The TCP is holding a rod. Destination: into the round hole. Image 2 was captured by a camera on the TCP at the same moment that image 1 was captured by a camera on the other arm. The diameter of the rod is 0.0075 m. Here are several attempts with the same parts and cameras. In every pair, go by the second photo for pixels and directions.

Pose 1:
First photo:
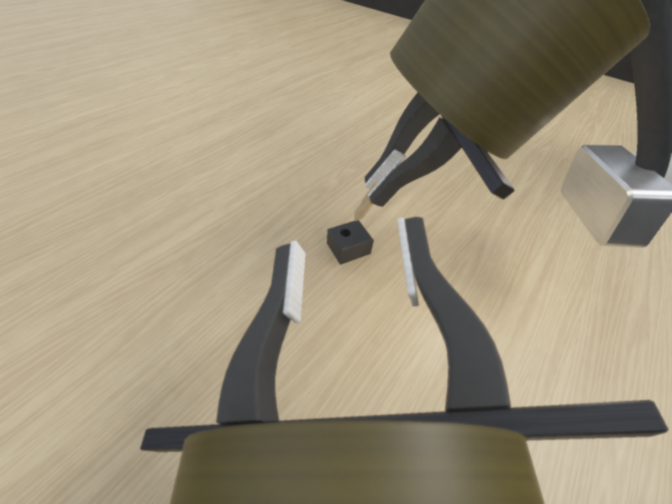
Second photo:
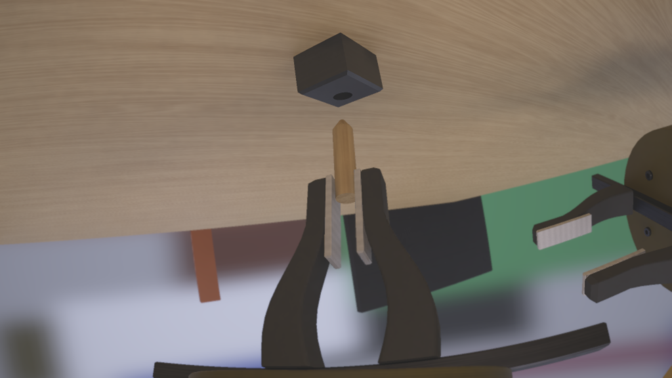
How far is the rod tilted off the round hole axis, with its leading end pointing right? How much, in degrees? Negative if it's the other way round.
4

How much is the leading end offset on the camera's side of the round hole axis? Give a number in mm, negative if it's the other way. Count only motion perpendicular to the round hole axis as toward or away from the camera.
5.8

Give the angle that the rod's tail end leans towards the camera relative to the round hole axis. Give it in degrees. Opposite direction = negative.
22
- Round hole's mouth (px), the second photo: x=342, y=96

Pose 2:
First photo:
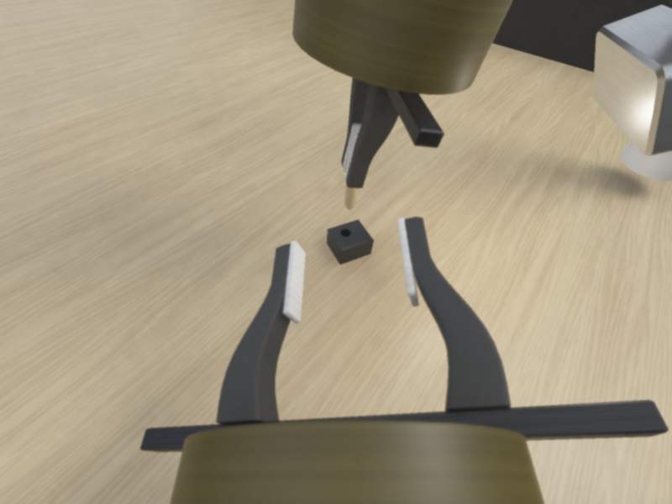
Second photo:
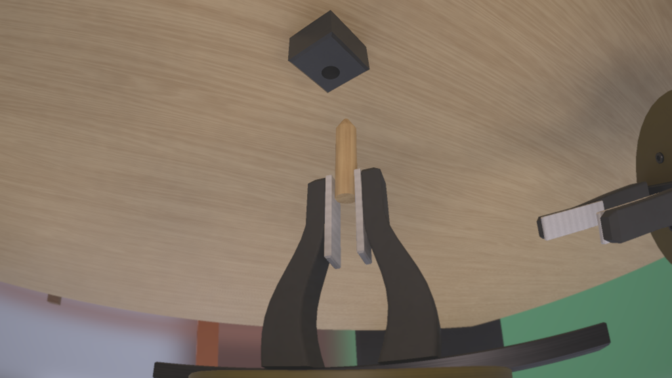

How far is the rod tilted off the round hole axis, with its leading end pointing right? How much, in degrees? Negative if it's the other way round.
3

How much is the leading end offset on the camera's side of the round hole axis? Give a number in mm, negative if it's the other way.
0.9

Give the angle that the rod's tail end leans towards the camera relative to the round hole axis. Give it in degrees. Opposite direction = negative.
-1
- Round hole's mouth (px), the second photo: x=330, y=72

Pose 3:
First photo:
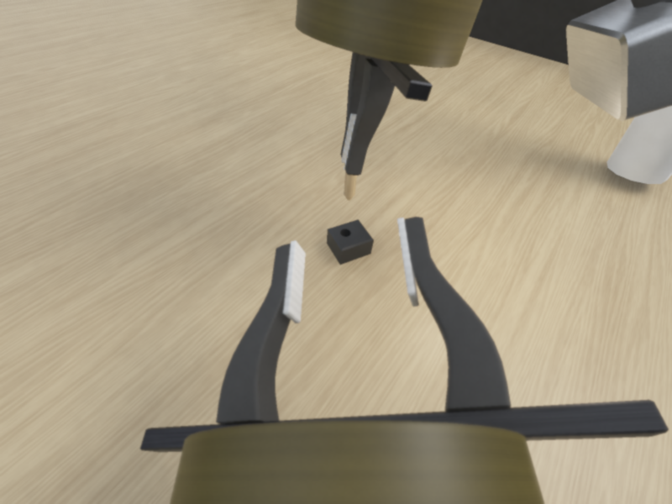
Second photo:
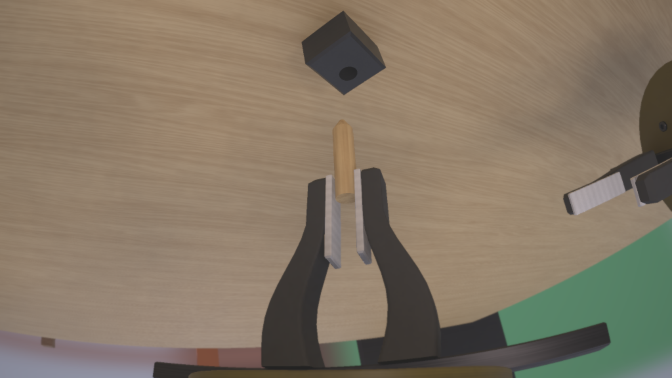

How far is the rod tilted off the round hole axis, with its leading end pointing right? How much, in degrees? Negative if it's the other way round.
7

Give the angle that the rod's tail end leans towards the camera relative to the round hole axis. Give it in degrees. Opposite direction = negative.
-1
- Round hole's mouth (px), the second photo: x=348, y=73

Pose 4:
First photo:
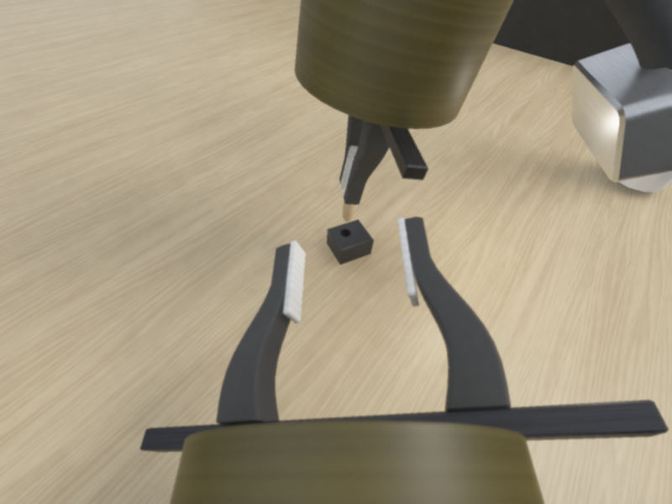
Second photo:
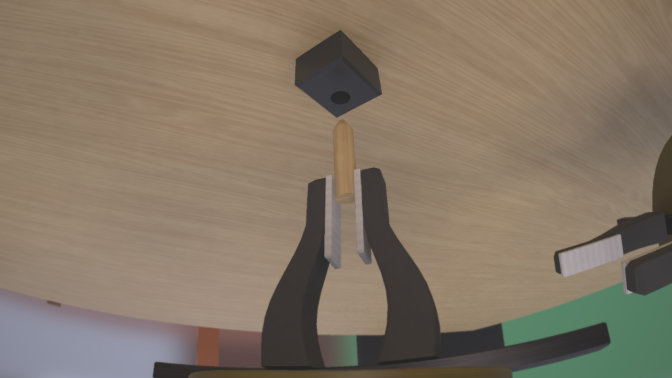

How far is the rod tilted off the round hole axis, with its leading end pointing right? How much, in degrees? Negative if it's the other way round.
0

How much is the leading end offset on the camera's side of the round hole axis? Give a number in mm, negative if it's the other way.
0.0

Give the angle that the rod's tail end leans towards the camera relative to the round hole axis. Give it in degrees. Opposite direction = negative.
0
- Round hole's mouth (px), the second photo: x=340, y=97

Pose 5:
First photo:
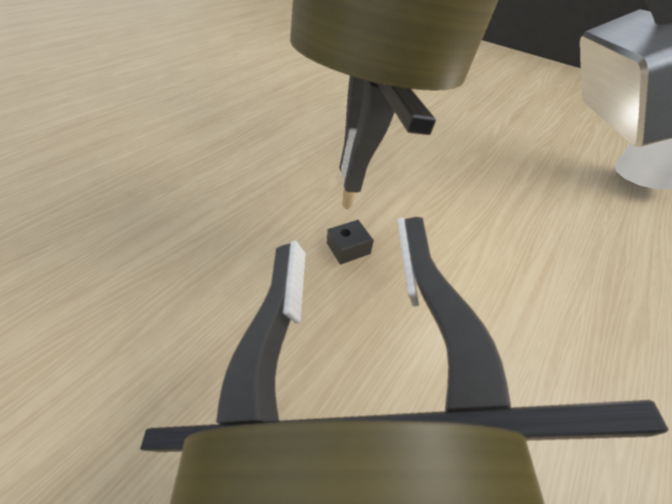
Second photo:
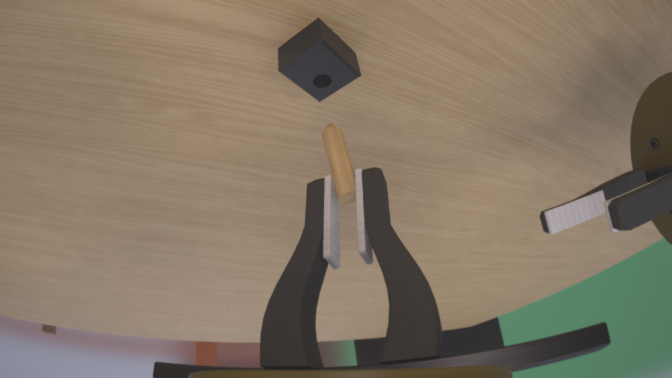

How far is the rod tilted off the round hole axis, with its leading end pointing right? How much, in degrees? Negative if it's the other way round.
-5

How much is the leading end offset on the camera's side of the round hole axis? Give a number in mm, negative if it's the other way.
-1.2

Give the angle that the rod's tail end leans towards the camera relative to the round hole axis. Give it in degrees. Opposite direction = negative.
2
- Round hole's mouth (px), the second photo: x=322, y=81
